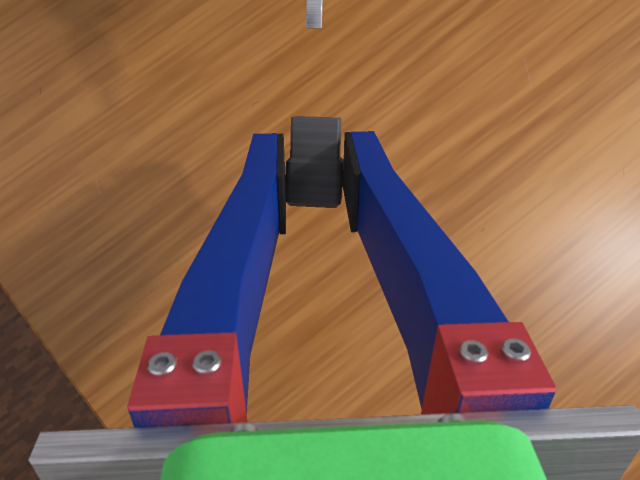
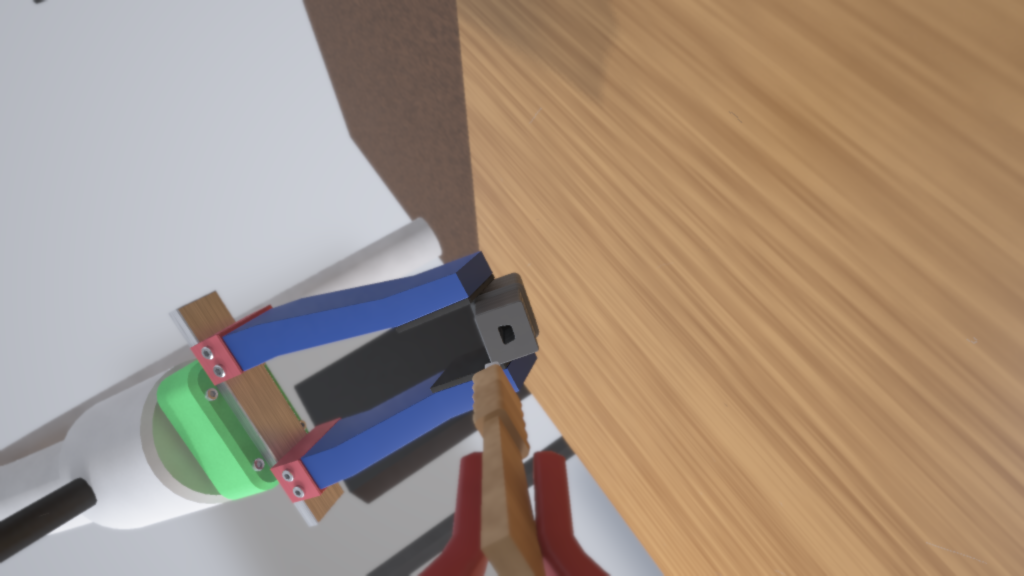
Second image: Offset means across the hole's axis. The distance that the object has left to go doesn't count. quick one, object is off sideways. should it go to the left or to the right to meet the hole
to the right
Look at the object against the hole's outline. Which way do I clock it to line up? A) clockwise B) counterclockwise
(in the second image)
A
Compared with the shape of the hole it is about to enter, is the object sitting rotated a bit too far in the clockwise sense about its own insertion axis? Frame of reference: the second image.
No
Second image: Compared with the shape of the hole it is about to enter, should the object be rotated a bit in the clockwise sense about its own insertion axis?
Yes
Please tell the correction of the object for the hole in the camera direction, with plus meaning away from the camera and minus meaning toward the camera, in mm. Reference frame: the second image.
+1.0 mm
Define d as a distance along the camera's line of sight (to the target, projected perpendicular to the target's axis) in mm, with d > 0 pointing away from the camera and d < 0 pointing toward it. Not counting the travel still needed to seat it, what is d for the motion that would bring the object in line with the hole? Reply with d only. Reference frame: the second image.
1.0
